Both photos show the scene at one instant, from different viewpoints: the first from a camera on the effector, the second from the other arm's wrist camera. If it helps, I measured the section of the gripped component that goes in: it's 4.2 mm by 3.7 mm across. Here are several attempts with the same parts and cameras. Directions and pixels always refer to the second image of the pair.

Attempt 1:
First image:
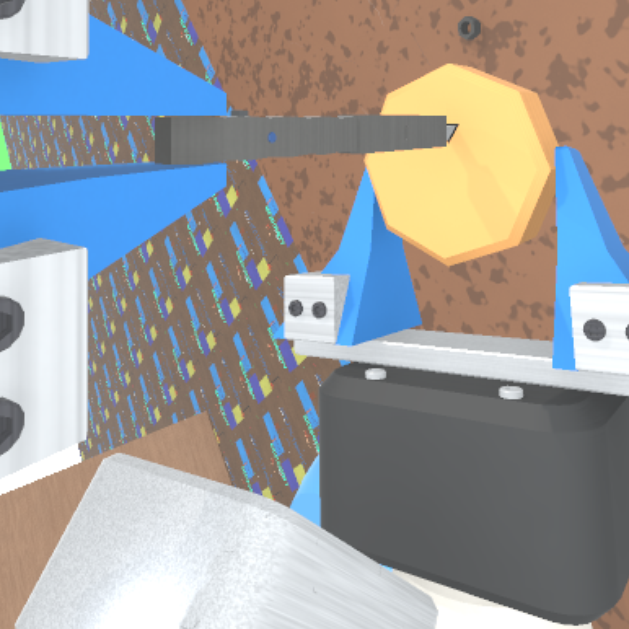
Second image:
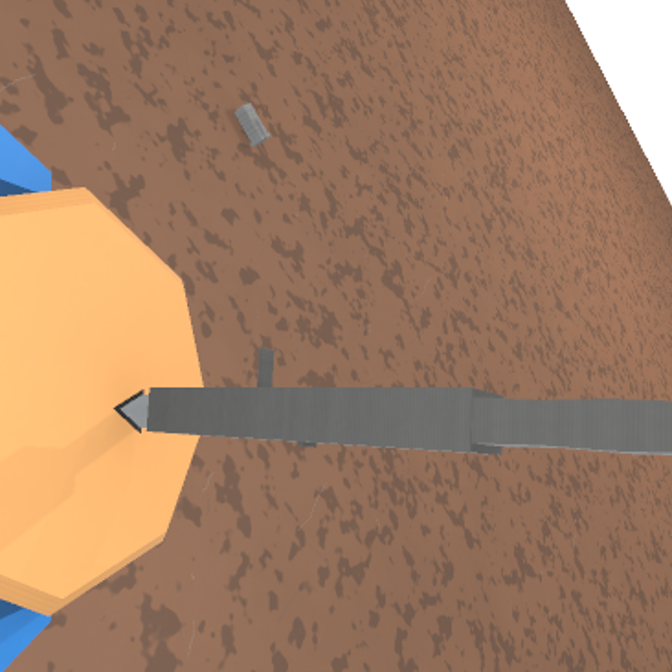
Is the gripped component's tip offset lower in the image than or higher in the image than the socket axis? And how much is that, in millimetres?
0.0 mm
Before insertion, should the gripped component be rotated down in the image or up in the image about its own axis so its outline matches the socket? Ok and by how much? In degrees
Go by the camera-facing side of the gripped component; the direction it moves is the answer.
0°
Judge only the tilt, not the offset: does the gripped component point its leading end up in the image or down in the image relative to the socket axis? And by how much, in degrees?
0°
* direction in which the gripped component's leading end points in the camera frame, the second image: [-0.72, 0.02, 0.69]
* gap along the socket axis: 0.2 mm

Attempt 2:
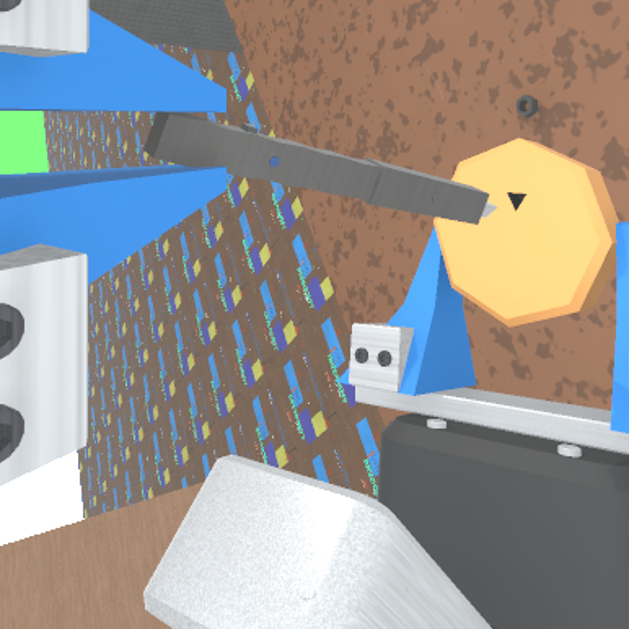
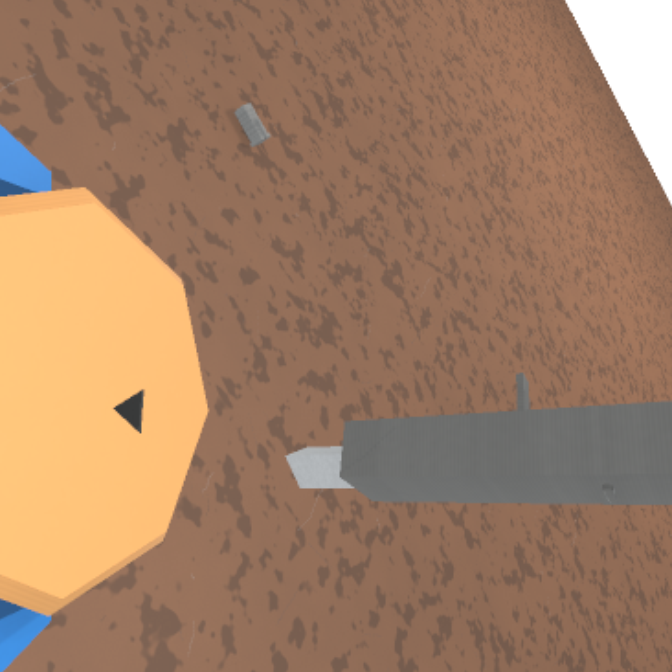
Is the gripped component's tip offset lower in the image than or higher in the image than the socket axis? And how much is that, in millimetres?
4.8 mm lower
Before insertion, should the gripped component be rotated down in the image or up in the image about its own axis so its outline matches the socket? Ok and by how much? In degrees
18° down
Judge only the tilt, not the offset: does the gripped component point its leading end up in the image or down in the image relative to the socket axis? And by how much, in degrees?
6° down
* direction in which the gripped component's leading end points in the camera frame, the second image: [-0.79, 0.10, 0.61]
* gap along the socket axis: 26.7 mm

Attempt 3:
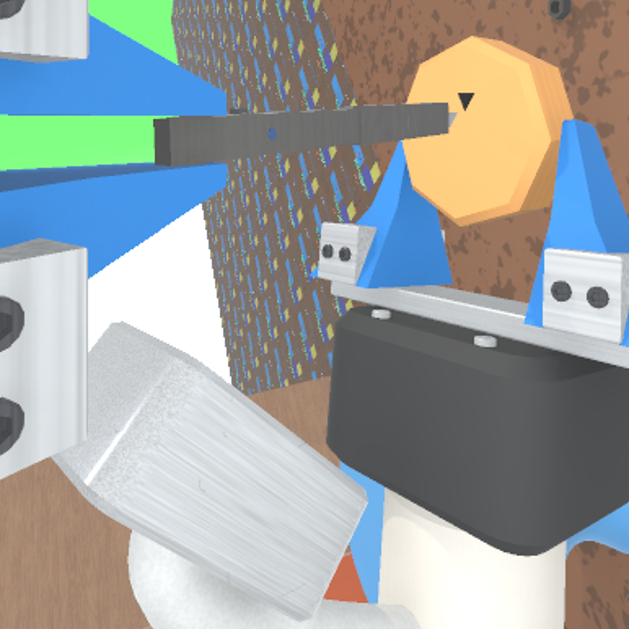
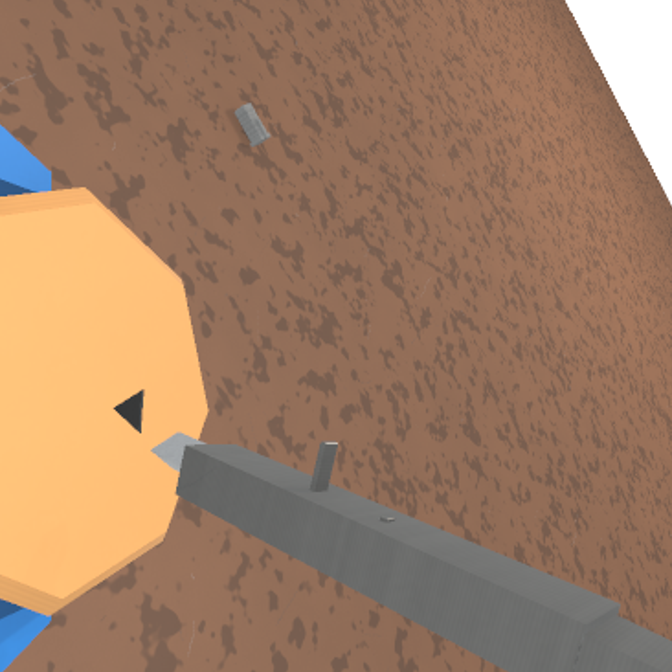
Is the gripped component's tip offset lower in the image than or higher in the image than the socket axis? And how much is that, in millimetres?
4.4 mm lower
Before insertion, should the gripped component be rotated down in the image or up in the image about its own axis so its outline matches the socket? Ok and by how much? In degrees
4° up
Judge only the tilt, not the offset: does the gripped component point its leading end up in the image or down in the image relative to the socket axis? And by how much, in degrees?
14° up
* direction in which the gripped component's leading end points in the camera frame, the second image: [-0.66, -0.22, 0.72]
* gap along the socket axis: 10.9 mm

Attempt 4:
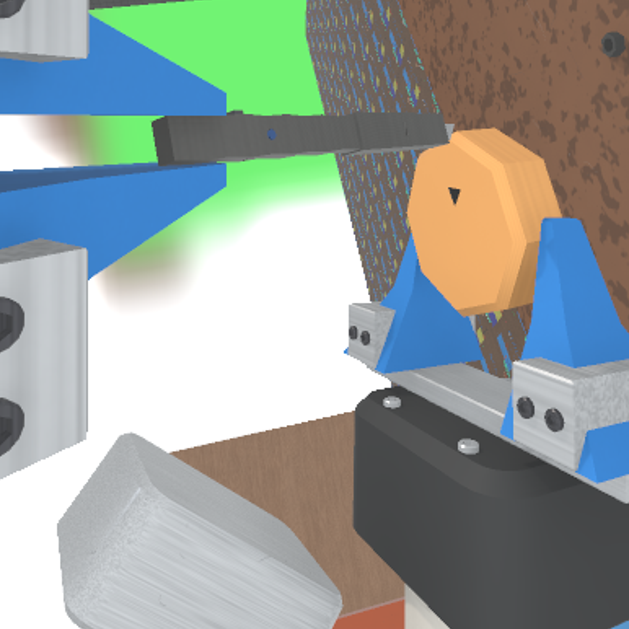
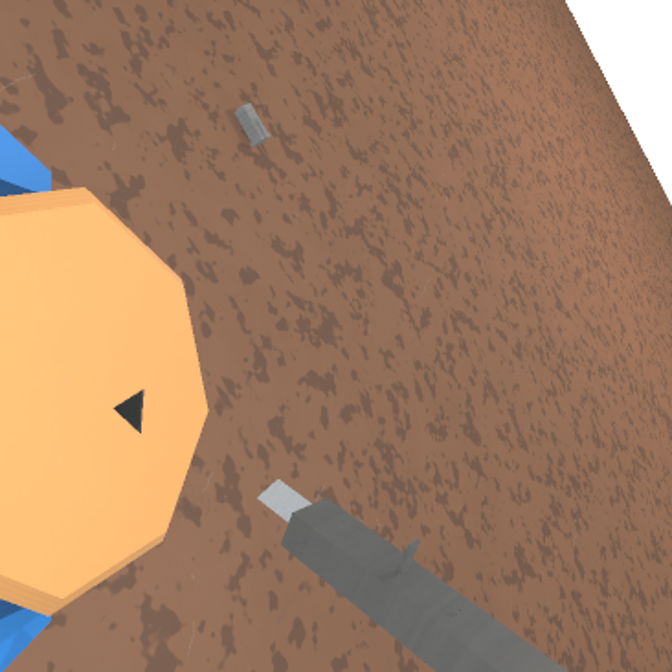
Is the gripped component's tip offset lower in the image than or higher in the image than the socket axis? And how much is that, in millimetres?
9.3 mm lower
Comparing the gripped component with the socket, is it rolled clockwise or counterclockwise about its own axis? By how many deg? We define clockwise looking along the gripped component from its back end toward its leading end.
15° counterclockwise
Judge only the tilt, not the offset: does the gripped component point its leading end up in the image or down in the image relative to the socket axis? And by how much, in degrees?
27° up
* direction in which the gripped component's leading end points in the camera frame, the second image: [-0.65, -0.45, 0.61]
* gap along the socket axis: 8.5 mm

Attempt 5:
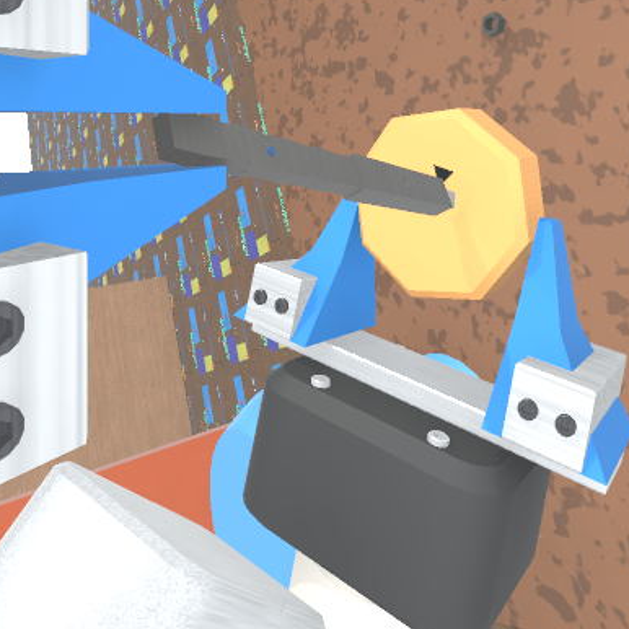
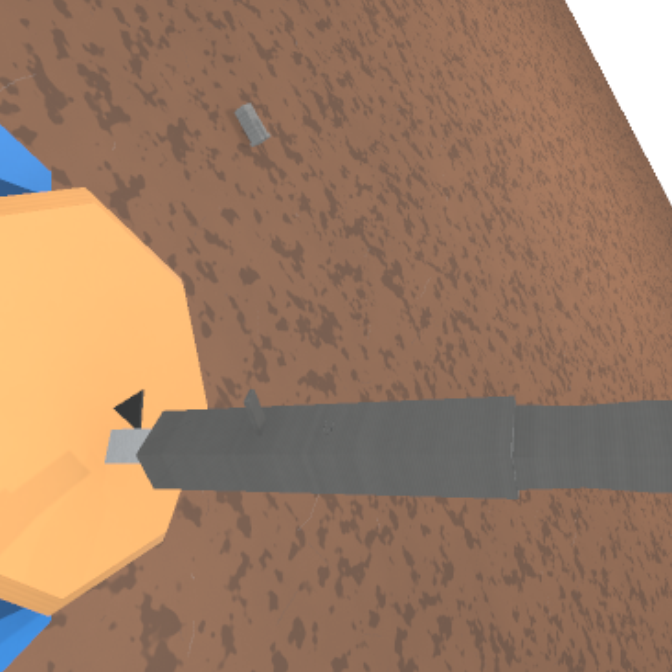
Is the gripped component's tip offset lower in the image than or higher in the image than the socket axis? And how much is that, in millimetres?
5.0 mm lower
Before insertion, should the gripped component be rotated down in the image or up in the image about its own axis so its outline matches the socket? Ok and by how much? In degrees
44° up
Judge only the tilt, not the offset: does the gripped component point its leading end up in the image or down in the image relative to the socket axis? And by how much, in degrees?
4° down
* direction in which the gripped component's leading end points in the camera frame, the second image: [-0.85, 0.07, 0.52]
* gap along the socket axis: 2.3 mm

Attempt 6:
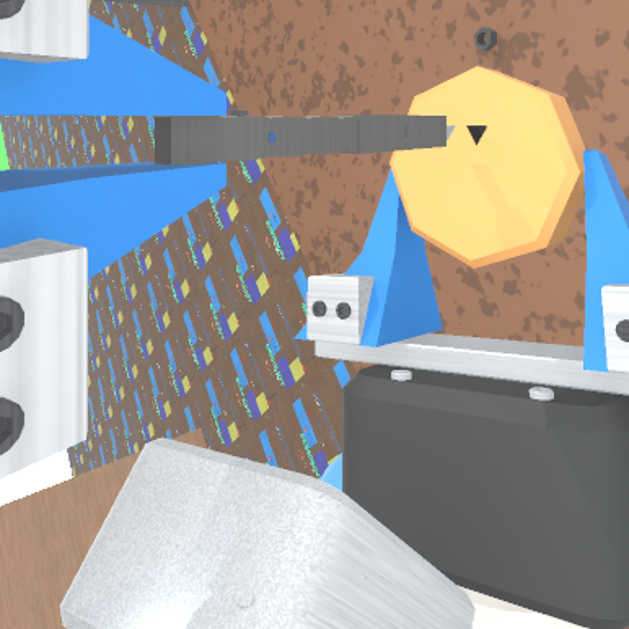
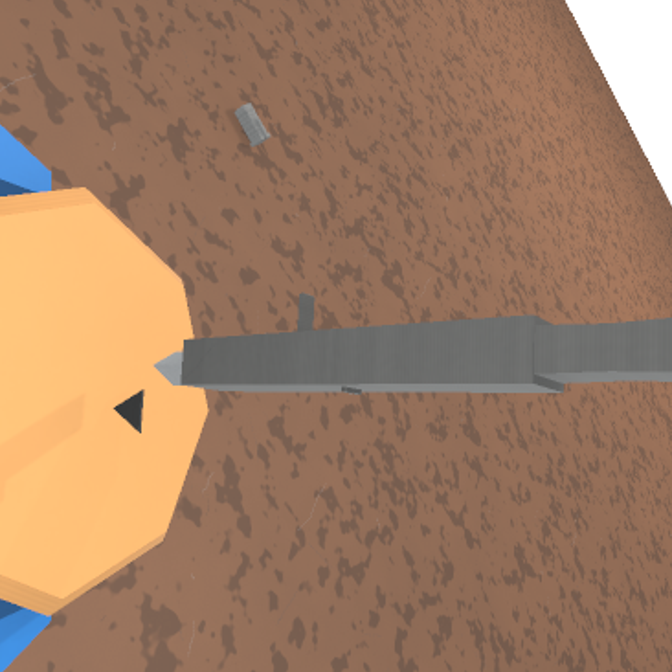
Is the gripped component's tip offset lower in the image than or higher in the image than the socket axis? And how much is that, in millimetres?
5.4 mm higher
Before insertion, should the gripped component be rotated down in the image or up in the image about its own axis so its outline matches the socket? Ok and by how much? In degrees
0°
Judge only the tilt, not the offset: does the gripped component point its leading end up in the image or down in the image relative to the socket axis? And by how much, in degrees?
0°
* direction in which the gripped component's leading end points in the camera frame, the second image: [-0.70, 0.02, 0.71]
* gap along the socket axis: 5.1 mm
